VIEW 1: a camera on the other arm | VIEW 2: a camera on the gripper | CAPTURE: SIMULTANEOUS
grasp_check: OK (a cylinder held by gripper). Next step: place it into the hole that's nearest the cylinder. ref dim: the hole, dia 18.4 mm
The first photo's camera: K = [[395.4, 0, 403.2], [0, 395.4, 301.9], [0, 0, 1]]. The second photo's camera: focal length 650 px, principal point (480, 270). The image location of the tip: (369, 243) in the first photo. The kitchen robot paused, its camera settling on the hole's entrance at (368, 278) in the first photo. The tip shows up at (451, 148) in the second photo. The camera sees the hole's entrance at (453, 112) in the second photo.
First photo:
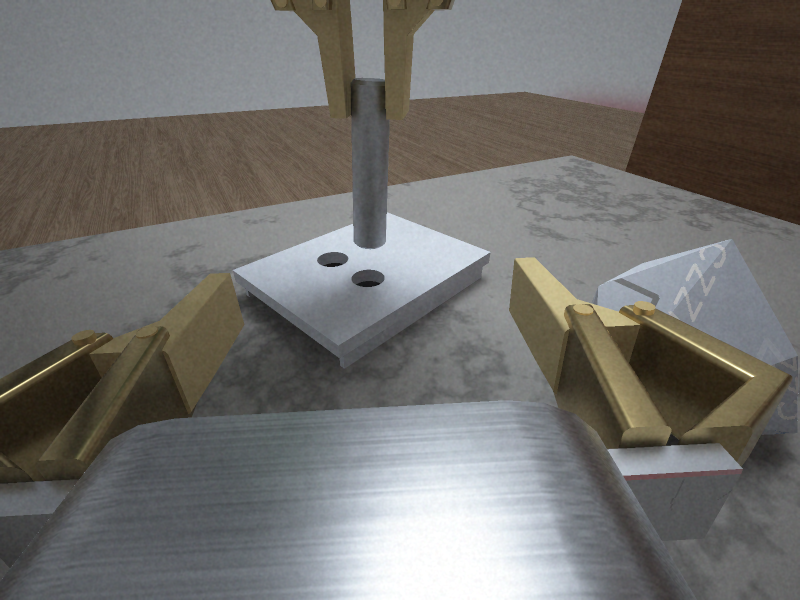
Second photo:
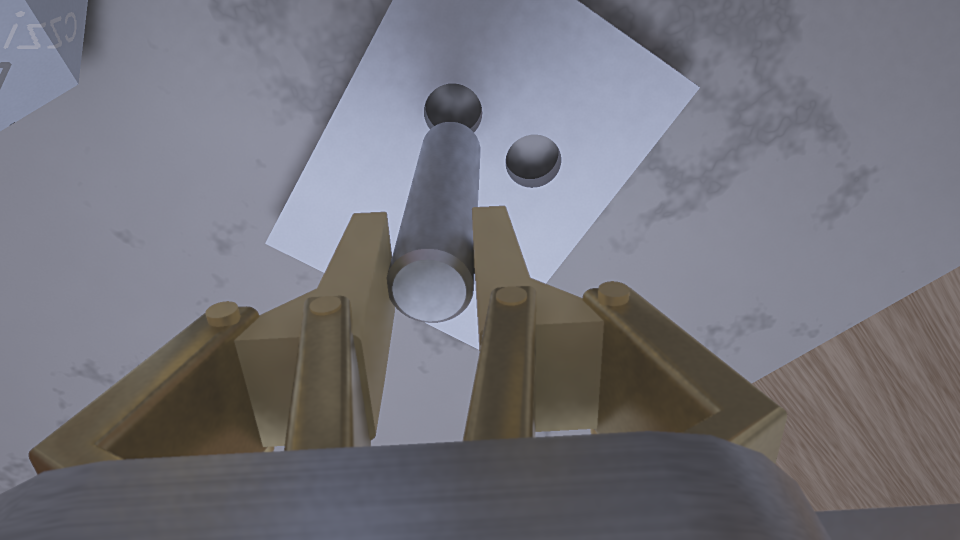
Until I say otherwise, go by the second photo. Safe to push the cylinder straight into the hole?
Not yet. Move the cylinder 5.1 mm toward the viewer. Then slide it straight in.

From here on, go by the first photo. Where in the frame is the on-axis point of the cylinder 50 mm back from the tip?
(370, 144)

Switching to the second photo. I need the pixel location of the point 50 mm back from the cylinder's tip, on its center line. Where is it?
(439, 227)

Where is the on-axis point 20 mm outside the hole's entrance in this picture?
(451, 133)

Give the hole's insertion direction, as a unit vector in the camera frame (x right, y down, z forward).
[-0.02, -0.50, 0.87]

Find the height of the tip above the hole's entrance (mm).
18.7 mm

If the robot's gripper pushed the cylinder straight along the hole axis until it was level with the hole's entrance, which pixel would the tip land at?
(452, 128)

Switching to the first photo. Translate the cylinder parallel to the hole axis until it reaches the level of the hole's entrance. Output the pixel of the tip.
(370, 273)

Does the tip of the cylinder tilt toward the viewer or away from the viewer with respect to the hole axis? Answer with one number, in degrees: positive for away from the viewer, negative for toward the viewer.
-1

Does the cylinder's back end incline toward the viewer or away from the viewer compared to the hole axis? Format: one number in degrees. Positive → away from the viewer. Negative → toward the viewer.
1

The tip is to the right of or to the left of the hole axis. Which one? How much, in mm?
right, 1.7 mm

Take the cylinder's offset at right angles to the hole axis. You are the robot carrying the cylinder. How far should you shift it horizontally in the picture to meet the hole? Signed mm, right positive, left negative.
-1.7 mm

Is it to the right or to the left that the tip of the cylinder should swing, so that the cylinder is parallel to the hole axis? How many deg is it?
right, 2°

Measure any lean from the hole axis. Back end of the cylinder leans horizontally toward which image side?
Right
